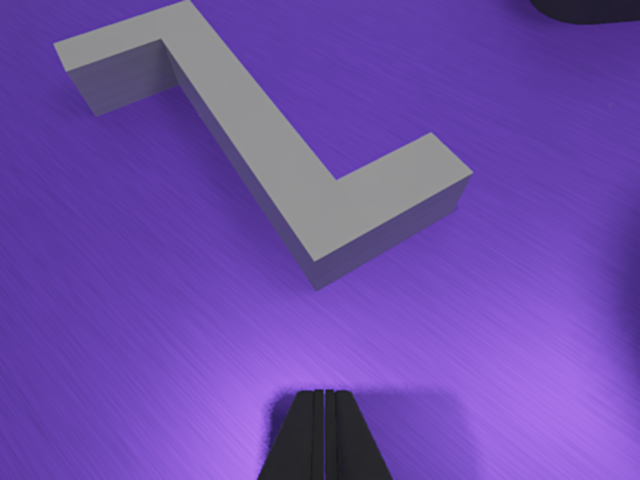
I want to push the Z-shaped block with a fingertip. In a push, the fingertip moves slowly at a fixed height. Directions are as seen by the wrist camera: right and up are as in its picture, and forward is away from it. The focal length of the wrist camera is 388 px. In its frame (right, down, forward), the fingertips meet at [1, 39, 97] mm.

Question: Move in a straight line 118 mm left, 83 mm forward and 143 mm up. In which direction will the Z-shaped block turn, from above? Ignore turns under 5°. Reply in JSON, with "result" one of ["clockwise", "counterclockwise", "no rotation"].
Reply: {"result": "clockwise"}

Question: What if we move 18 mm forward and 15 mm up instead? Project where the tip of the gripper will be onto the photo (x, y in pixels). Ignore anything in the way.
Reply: [323, 322]
